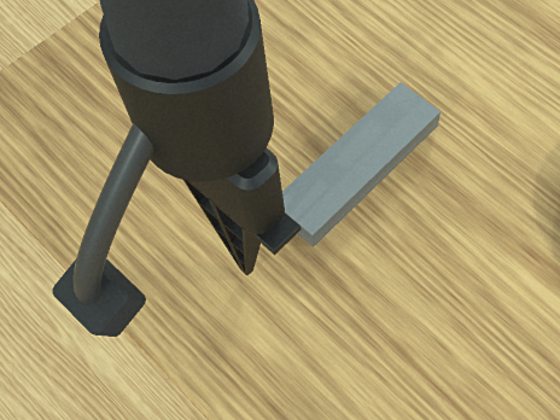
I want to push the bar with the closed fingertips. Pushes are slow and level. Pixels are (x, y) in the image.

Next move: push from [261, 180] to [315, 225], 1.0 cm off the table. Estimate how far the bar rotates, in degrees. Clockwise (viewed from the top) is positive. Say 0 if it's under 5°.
-24
